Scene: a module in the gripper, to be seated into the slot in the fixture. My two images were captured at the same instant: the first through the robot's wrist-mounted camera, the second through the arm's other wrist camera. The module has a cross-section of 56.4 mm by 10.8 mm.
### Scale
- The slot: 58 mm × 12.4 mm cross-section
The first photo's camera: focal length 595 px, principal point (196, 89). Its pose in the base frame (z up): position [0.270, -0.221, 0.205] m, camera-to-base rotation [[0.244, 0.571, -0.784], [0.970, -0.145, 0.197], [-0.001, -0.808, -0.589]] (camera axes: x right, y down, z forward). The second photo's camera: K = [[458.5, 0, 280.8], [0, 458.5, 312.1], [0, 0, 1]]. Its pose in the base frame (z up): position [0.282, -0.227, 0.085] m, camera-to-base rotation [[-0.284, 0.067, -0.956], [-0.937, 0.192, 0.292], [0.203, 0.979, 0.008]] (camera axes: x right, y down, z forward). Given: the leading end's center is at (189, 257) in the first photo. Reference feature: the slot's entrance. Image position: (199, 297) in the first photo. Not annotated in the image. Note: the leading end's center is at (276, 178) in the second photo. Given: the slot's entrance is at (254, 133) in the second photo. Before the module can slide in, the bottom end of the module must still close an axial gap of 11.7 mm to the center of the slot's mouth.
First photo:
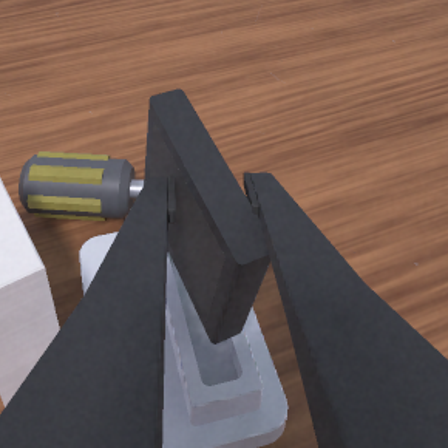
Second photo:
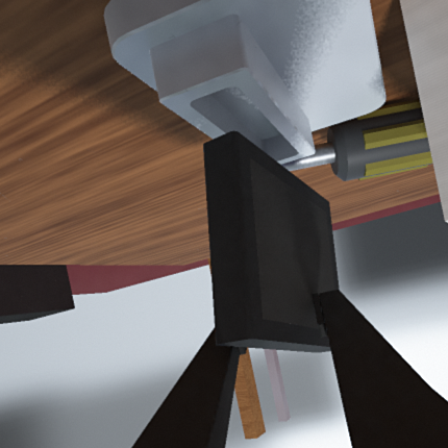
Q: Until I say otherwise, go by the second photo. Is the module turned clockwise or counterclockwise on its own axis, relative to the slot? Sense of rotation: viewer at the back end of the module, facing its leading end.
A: counterclockwise
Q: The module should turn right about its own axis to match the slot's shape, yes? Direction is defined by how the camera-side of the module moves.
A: yes
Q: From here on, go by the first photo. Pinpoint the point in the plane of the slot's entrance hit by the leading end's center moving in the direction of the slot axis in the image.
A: (189, 279)
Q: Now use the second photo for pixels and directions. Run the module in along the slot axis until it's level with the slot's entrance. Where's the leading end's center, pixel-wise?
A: (268, 139)
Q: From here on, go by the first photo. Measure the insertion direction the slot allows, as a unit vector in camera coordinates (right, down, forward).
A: [0.00, 0.81, 0.59]
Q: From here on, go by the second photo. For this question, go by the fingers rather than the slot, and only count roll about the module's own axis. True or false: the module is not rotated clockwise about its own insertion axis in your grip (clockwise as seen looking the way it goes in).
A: True
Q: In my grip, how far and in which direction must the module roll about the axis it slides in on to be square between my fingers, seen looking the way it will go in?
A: 23° clockwise
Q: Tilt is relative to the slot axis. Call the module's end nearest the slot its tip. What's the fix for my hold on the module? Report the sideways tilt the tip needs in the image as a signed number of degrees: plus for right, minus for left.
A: -6°
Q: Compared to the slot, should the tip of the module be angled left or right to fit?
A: Left.
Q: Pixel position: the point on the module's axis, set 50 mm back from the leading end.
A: (291, 345)
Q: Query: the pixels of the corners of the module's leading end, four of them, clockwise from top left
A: (200, 144), (235, 129), (330, 203), (303, 211)
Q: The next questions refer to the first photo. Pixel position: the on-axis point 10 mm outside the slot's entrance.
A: (199, 278)
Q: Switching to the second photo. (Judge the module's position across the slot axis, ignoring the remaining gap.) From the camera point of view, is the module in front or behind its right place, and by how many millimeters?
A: Behind, 7 mm
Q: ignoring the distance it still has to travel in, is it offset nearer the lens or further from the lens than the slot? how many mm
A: further from the lens, 7 mm
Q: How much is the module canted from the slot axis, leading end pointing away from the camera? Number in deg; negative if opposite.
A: 11
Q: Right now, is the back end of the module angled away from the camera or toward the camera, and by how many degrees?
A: Toward the camera, 11 degrees
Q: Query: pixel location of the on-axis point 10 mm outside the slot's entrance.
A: (261, 168)
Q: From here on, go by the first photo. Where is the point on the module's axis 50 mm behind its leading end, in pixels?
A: (206, 168)
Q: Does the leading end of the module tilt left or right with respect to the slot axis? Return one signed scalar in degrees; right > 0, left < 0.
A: -6
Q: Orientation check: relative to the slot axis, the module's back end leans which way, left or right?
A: right
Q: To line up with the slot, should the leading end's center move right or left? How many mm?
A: right, 3 mm
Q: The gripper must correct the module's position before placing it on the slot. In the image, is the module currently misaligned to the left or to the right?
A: To the left
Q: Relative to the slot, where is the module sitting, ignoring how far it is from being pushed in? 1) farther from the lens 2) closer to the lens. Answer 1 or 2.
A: 1
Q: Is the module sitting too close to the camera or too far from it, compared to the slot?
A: Too far
